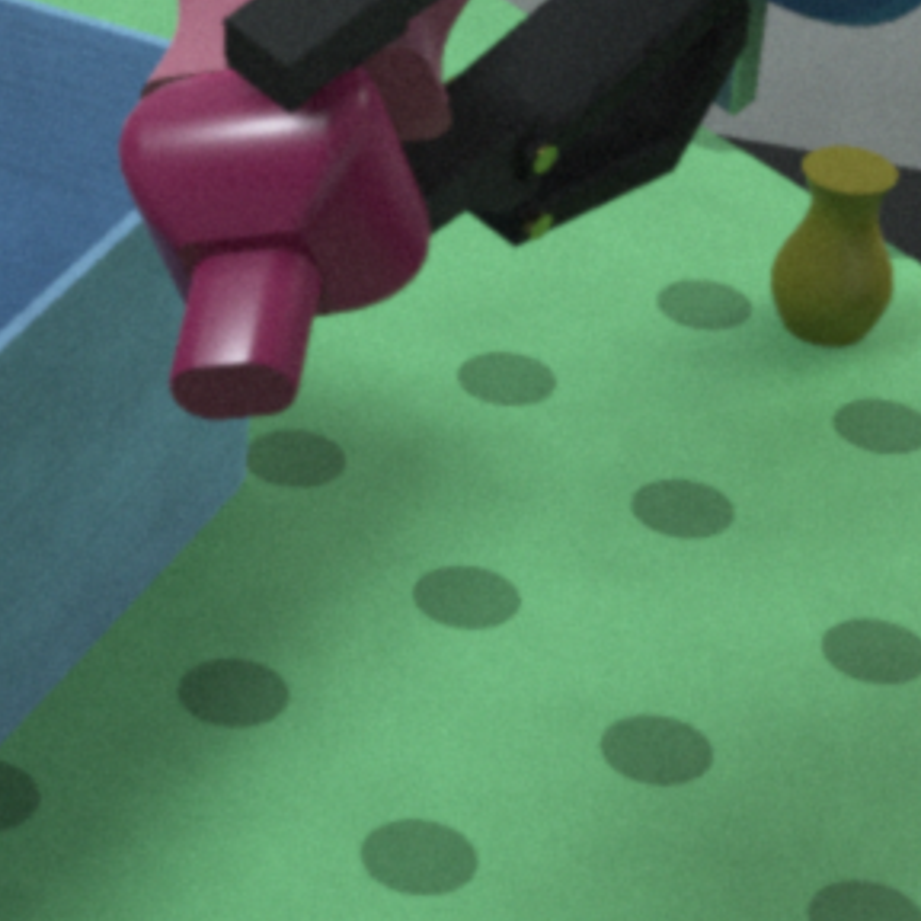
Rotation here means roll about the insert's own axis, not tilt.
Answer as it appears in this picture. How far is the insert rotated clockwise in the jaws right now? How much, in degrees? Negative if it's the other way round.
-18
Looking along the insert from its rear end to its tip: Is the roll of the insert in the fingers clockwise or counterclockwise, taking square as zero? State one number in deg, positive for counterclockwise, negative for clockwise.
-18
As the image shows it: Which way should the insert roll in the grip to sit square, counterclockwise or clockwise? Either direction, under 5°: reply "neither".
Clockwise
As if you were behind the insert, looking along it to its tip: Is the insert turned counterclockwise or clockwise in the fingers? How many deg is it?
Clockwise, 18°
